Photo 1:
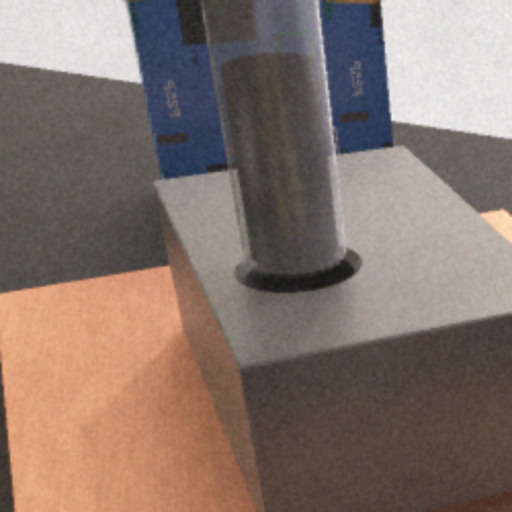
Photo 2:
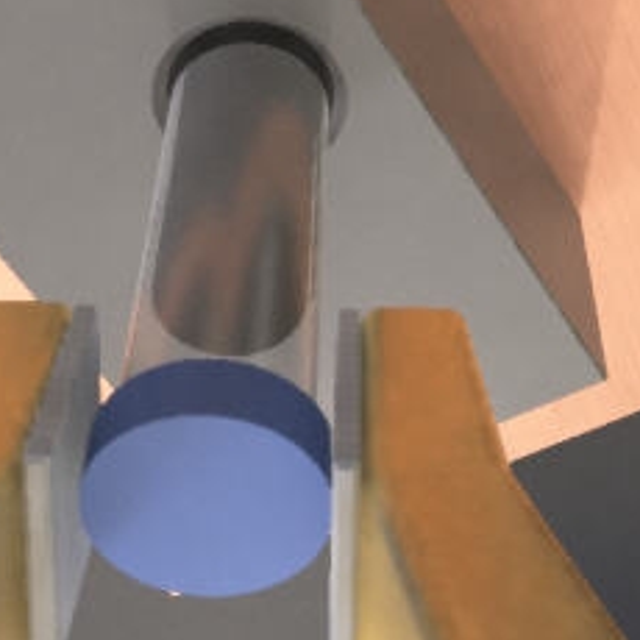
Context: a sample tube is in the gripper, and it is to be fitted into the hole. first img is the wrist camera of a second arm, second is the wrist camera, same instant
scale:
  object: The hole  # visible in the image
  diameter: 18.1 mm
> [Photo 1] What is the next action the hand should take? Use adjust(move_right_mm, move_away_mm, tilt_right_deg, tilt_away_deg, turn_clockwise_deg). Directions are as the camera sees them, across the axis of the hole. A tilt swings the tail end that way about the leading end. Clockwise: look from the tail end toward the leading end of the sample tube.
adjust(0.2, 0.2, 0, 0, 0)
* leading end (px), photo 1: (296, 260)
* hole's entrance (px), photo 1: (298, 266)
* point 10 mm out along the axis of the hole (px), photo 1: (290, 208)
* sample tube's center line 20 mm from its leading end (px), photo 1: (279, 138)
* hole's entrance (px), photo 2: (249, 100)
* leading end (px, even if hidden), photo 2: (250, 104)
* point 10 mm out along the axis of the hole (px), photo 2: (243, 154)
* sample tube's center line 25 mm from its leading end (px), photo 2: (233, 254)
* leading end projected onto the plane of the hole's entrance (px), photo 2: (250, 97)
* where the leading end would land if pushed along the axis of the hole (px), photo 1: (297, 267)
